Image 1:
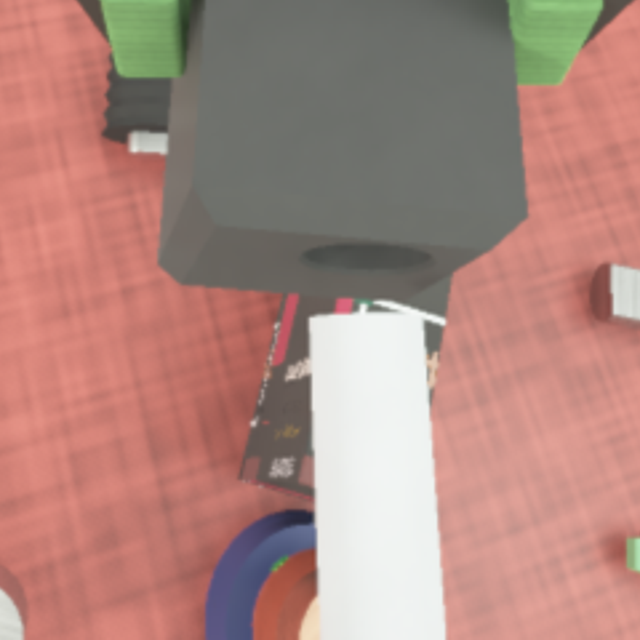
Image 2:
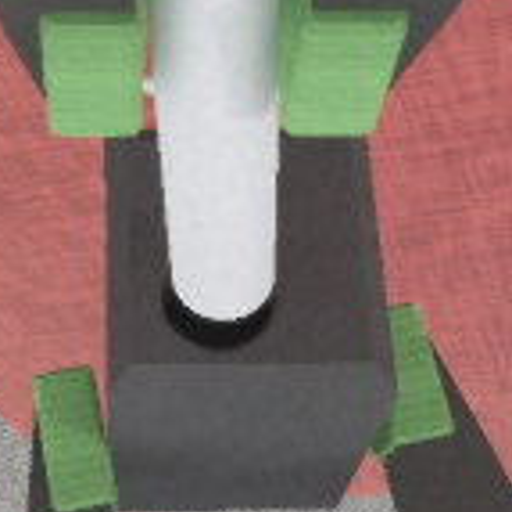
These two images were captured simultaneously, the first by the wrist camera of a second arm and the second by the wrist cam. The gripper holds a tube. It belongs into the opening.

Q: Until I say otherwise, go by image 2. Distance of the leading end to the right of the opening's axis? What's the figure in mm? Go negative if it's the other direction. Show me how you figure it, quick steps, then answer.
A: Leading end at (222, 272), opening at (217, 291)
Gap along the axis ≈ 4.8 mm
Pushed straight in, it lands at (219, 292)
Its miss has a component of 1.9 px to the right
Scale that way ≈ 10.37 px/mm
Offset = 1.9 / 10.37 = 0.2 mm
Answer: 0.2
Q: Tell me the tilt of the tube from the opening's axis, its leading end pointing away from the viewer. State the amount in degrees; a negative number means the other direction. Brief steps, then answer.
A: Leading end at (222, 272)
30 mm back along its center line: (216, 83)
If it were straight, that would be at (248, 115)
The difference has a component of 28.1 px away from the viewer
At about 11.44 px/mm, that's 28.1 / 11.44 = 2.5 mm
Its tail end leans asin(2.5 / 30) = 5° that way, so its leading end points toward the viewer
Answer: -5
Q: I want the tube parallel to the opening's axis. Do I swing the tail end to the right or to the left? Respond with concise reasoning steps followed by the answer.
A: Leading end at (222, 272)
30 mm back along its center line: (216, 83)
If it were straight, that would be at (248, 115)
The difference has a component of 37.6 px to the left
At about 13.24 px/mm, that's 37.6 / 13.24 = 2.8 mm
Its tail end leans asin(2.8 / 30) = 5° that way, so its leading end points to the right
Answer: Right
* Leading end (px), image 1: (365, 317)
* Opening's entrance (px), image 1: (366, 260)
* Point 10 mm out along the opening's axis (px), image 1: (367, 382)
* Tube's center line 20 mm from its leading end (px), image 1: (379, 586)
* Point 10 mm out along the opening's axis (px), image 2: (224, 249)
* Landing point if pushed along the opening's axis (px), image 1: (365, 260)
